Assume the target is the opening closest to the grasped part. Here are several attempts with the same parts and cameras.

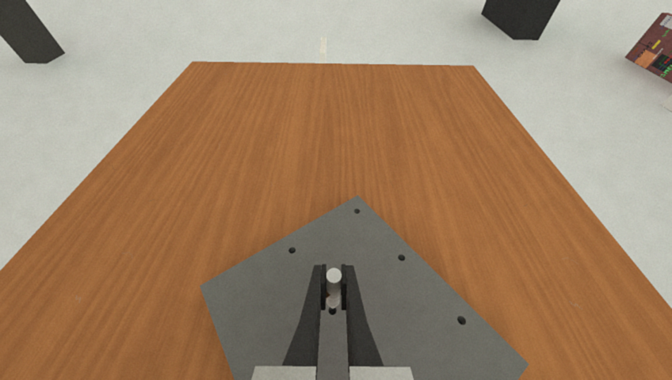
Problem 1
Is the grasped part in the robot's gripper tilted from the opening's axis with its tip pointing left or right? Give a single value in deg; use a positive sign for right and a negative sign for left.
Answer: -1
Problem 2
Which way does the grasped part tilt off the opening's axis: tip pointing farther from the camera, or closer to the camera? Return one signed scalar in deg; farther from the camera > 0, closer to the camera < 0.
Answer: 0
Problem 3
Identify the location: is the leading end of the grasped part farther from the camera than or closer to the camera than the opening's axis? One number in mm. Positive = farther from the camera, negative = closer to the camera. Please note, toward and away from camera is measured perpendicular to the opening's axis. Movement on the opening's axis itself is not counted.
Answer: 0.0
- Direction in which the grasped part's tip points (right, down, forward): [-0.02, 0.65, 0.76]

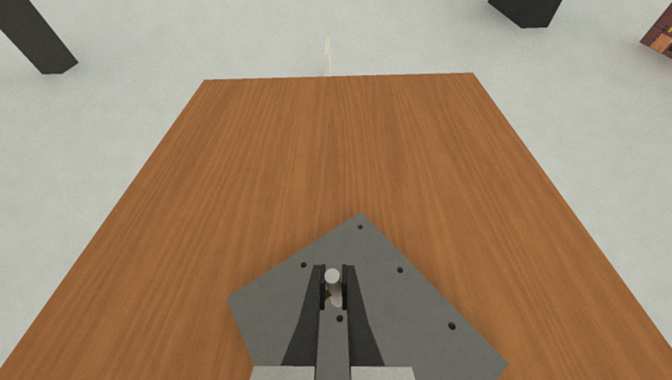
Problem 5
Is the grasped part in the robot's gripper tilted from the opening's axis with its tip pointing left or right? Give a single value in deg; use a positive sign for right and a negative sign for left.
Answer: 3
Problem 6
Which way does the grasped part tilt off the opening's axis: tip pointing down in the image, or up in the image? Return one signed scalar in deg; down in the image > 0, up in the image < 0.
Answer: 0
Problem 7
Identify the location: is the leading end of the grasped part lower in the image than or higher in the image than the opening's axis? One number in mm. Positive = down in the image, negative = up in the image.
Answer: 2.1
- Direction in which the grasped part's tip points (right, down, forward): [0.08, 0.64, 0.77]

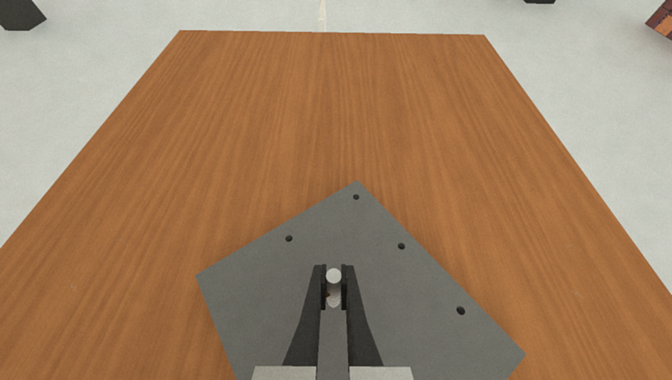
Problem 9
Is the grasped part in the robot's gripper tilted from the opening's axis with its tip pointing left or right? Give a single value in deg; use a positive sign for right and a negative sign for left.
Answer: 0
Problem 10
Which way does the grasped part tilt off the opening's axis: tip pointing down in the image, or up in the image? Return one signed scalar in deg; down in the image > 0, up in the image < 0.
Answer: 5
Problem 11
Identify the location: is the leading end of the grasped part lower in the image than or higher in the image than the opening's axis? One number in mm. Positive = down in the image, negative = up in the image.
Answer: 3.3
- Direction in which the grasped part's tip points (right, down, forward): [-0.01, 0.64, 0.77]

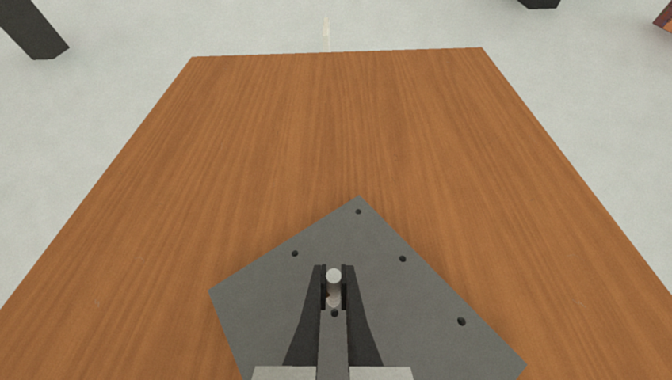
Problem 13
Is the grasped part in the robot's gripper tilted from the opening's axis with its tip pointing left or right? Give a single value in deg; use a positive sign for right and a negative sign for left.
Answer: -3
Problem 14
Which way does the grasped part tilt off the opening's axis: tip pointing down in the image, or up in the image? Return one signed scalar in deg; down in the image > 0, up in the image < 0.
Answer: 2
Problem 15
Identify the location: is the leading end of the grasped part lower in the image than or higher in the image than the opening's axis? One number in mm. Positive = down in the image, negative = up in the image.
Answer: -1.5
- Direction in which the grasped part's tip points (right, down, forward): [-0.01, 0.64, 0.77]

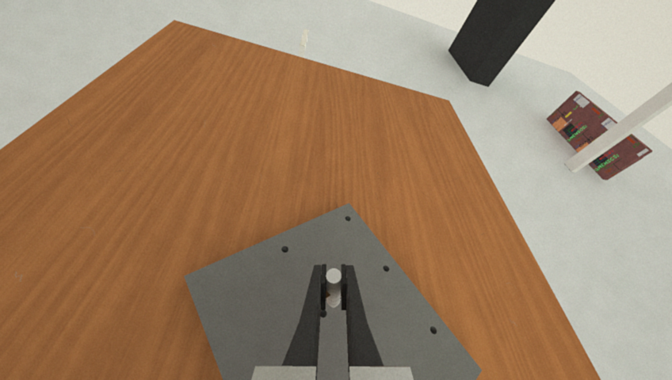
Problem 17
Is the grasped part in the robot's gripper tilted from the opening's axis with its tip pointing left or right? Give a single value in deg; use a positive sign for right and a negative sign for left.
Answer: 15
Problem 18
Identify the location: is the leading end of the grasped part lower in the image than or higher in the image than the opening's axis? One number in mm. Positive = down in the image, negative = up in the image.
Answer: -0.5
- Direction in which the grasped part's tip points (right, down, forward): [-0.01, 0.64, 0.77]

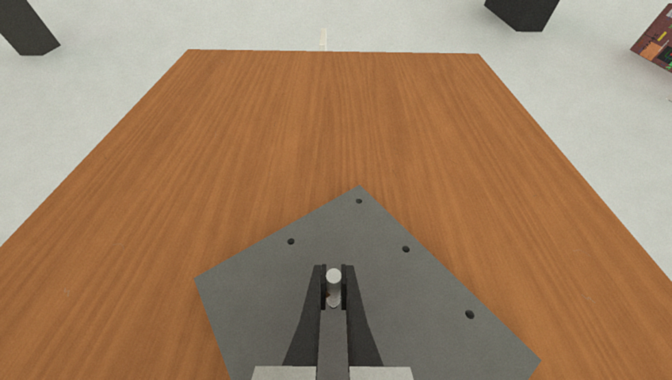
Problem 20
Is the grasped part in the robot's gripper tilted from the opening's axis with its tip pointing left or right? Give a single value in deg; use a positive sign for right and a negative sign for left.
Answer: 0
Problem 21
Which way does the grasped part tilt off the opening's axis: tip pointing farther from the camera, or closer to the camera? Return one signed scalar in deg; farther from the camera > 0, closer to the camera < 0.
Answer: 0
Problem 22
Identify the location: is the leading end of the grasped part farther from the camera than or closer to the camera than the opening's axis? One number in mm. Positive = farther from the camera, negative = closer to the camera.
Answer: 0.0
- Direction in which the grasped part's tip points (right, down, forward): [-0.01, 0.64, 0.77]

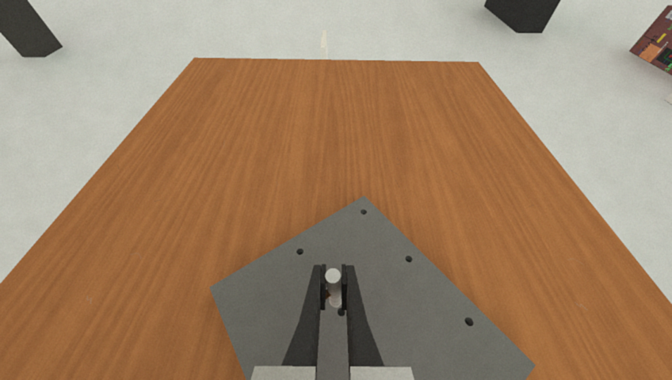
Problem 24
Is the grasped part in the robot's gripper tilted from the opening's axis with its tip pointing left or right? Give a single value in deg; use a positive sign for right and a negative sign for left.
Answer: 3
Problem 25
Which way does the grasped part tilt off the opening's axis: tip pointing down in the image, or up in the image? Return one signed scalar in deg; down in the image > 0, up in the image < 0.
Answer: 0
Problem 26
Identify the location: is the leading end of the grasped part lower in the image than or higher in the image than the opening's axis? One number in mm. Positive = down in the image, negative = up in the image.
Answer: -0.9
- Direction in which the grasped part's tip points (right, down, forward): [0.04, 0.64, 0.76]
